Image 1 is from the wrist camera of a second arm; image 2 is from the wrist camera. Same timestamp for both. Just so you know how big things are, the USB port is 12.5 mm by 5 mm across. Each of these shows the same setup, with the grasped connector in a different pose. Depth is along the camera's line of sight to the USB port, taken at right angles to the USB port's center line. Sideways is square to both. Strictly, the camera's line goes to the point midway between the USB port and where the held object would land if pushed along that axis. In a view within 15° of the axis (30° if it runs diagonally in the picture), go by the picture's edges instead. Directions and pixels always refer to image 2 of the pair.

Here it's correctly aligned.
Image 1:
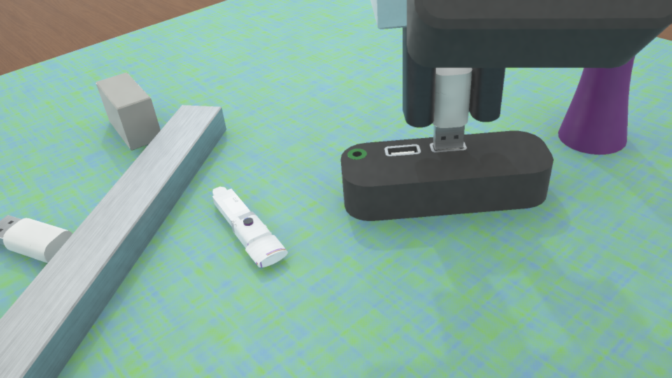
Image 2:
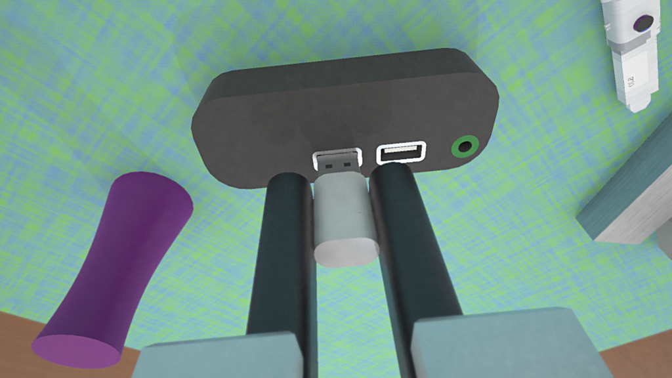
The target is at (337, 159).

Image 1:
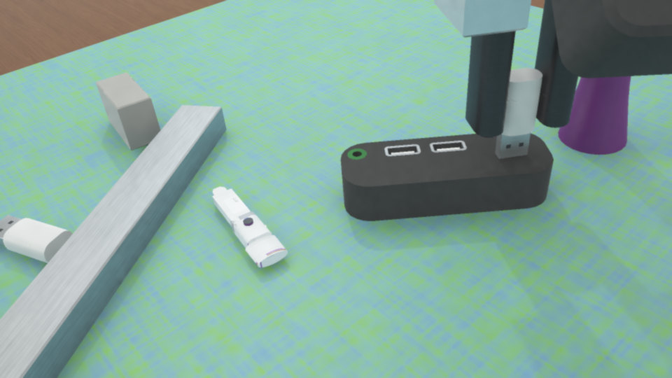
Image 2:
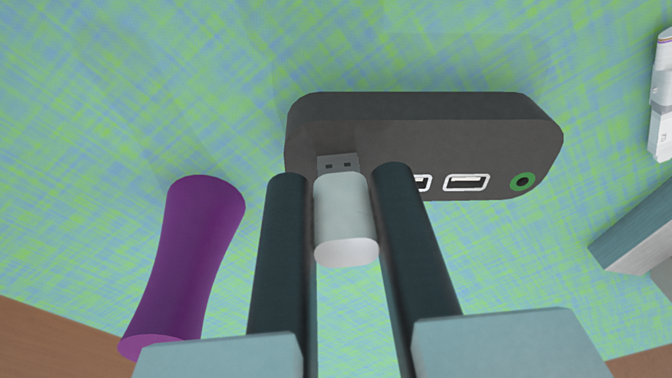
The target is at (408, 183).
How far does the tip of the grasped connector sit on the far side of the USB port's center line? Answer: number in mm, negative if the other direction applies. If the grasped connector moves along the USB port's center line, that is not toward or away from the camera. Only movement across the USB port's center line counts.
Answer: -16.2

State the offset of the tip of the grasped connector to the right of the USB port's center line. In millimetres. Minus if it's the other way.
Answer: -20.0

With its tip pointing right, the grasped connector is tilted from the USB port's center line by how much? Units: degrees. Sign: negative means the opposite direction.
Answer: 0

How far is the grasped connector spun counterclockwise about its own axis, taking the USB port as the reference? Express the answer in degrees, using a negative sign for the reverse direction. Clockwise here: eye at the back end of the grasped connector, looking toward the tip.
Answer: 6

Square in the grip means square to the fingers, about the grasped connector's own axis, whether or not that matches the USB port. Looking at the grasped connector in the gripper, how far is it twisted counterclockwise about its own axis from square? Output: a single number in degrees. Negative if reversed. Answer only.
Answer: 0

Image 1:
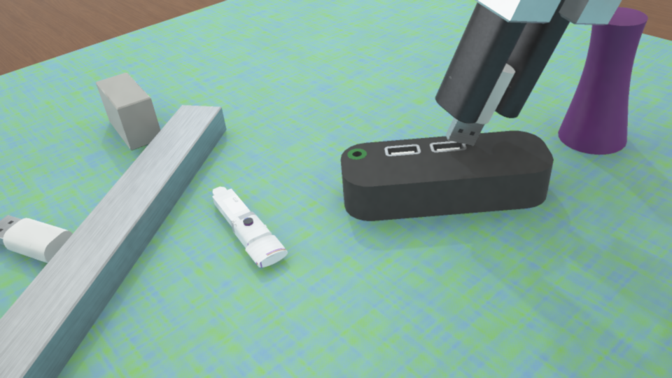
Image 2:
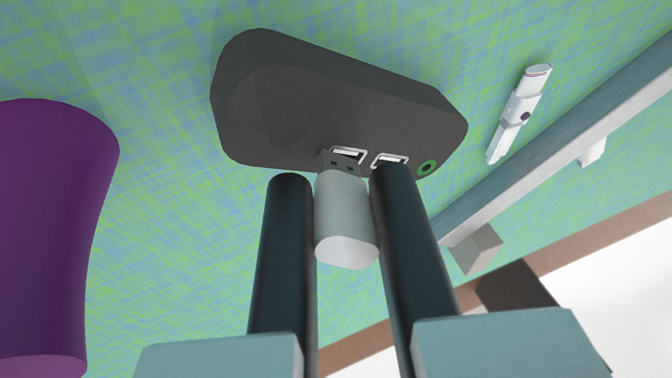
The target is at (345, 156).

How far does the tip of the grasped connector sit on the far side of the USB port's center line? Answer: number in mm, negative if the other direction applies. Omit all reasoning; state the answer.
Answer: -3.7

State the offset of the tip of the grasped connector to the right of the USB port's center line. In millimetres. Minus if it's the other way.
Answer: -2.7

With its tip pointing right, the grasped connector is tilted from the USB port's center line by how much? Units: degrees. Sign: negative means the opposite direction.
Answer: 13

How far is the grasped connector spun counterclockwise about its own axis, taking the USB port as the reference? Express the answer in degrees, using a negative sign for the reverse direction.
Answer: 2

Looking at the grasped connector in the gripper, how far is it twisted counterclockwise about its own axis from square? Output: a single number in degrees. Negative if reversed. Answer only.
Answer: -30

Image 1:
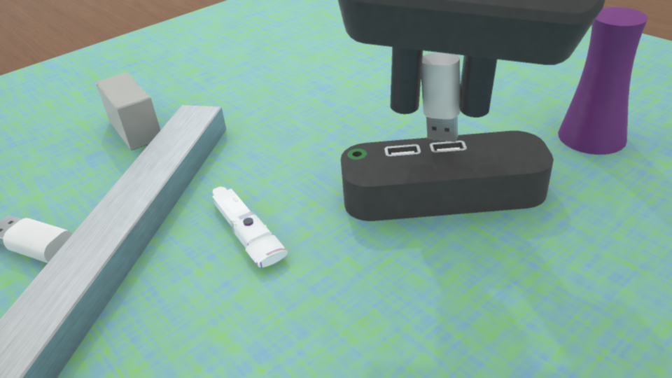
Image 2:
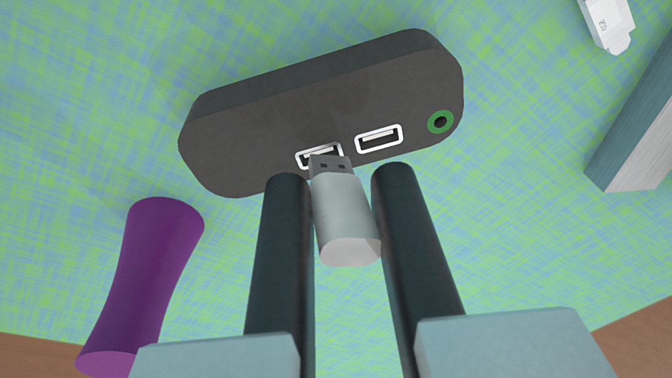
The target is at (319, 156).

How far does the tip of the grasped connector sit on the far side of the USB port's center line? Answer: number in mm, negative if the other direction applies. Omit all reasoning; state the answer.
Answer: -1.6

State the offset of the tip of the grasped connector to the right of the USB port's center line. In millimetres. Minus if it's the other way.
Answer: 2.5

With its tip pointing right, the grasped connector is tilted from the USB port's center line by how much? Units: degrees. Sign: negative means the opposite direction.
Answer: -4

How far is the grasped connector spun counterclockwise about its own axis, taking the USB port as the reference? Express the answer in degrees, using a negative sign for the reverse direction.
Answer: -27

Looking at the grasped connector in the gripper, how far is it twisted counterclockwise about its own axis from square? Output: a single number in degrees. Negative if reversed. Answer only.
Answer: -17

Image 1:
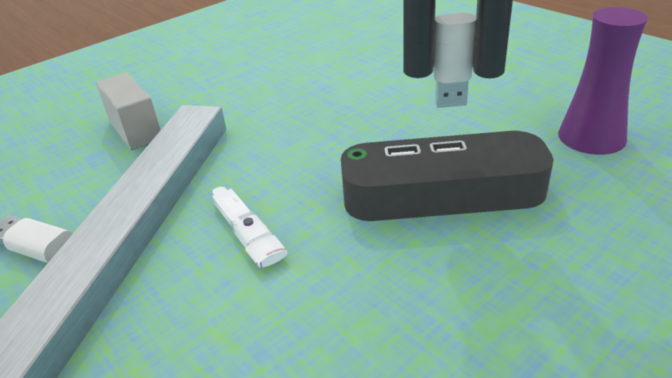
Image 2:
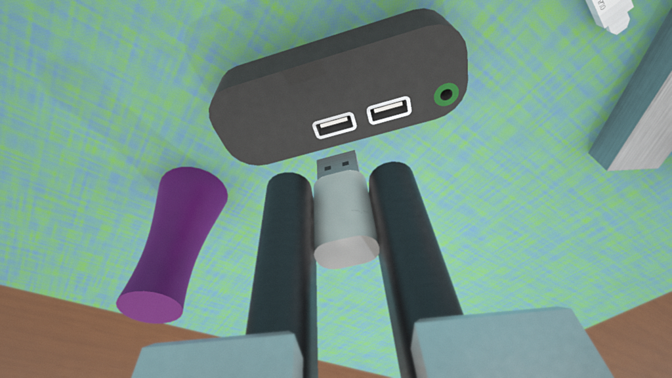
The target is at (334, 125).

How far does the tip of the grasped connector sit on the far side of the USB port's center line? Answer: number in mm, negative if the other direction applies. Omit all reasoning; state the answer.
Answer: -0.2

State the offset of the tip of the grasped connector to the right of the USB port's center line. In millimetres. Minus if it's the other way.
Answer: -0.2

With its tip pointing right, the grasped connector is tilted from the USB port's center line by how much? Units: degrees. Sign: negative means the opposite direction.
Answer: 0

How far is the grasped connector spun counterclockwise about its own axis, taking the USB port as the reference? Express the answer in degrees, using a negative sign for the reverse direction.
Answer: 0

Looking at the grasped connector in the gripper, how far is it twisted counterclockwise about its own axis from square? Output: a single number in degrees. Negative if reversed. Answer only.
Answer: 11

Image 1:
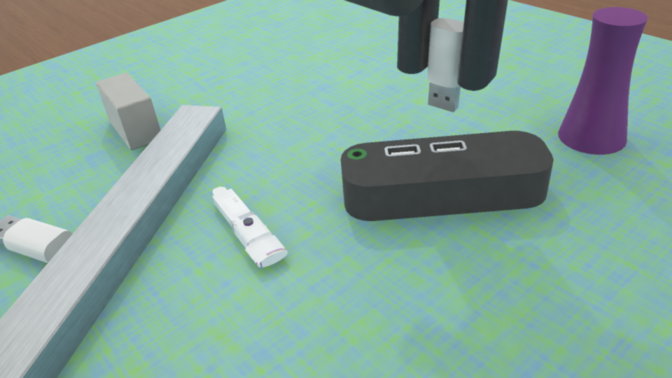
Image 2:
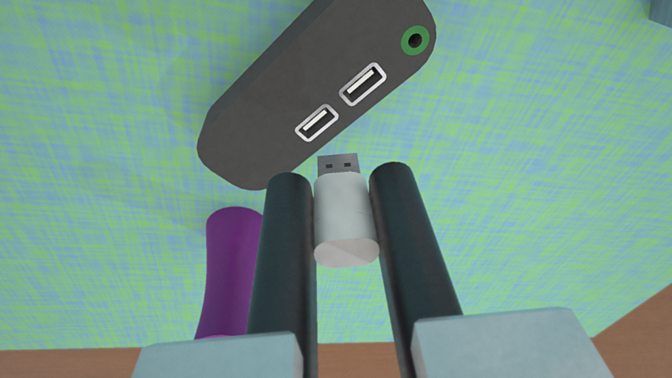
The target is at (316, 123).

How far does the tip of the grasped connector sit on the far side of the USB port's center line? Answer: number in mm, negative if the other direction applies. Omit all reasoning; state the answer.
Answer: 3.9

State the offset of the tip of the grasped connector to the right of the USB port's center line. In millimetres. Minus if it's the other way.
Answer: 4.8

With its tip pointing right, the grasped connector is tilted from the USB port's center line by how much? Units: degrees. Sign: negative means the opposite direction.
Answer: 3

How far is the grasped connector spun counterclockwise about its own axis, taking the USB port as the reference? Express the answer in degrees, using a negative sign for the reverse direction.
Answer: -37

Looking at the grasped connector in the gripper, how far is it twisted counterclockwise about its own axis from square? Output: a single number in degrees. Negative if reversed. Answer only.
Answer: -1
